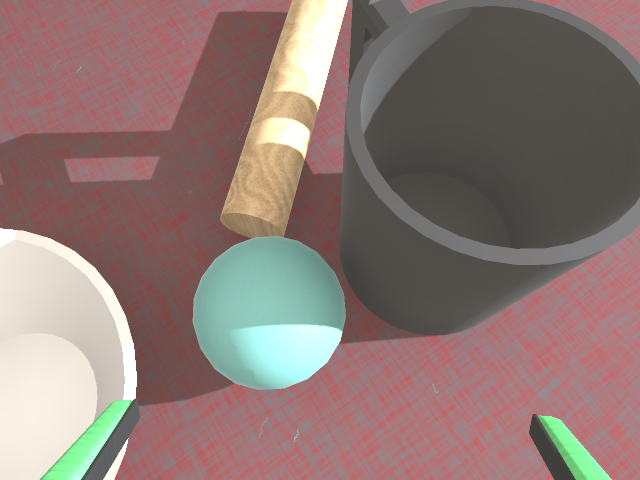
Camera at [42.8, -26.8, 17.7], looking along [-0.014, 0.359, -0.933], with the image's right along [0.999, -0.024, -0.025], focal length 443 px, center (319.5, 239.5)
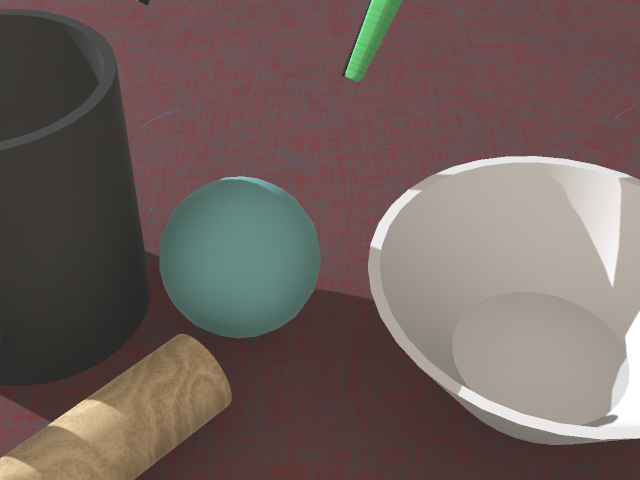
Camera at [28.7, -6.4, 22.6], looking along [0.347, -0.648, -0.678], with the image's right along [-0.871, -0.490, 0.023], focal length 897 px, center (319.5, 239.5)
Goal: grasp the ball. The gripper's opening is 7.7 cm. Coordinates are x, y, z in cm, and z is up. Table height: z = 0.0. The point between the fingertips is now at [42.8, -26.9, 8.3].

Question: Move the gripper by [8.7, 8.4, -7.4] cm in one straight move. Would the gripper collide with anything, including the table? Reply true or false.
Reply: true
